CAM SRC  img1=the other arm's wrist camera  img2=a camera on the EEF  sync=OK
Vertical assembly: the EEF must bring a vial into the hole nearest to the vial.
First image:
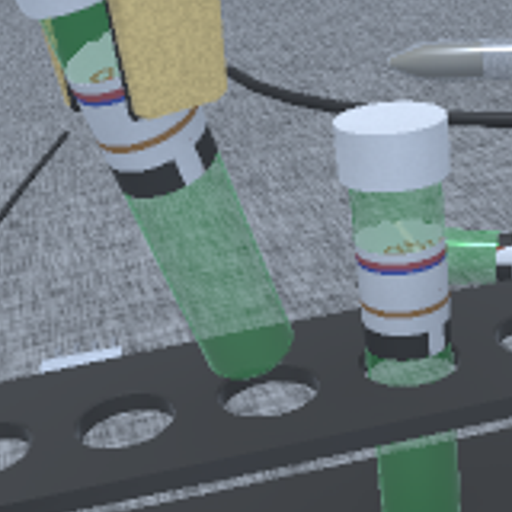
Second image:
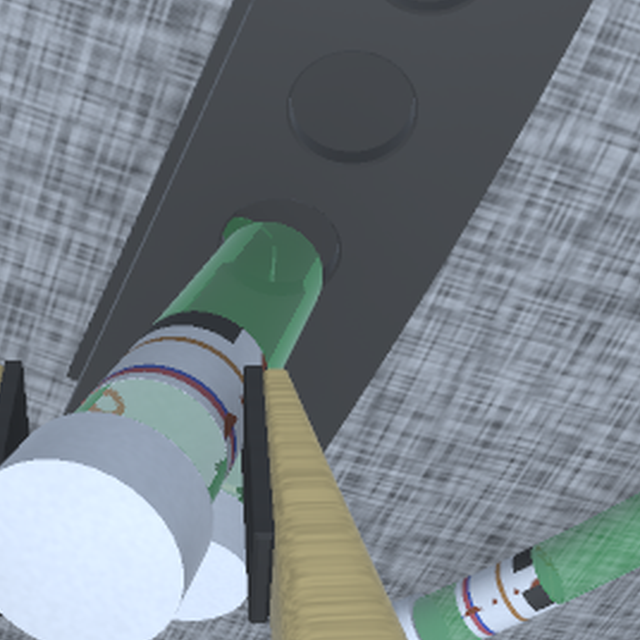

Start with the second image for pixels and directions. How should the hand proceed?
Tilt the vial's tail end 9° right and 16° away from the camera, pivoting on its tip. Move the vial 0.1 cm right and 0.2 cm away from the camera. Then push it straight in.
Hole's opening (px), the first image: [268, 387]
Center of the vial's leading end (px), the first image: [251, 348]
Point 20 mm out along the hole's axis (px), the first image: [251, 280]
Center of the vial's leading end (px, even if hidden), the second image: [270, 271]
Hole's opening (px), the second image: [279, 250]
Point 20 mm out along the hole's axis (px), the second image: [271, 335]
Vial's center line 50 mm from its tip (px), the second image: [169, 420]
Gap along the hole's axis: 0.9 cm
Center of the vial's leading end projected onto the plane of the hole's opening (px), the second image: [274, 236]
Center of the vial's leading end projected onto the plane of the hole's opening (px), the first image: [259, 394]

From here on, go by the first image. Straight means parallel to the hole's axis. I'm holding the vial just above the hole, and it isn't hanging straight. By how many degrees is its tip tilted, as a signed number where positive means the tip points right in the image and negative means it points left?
11°
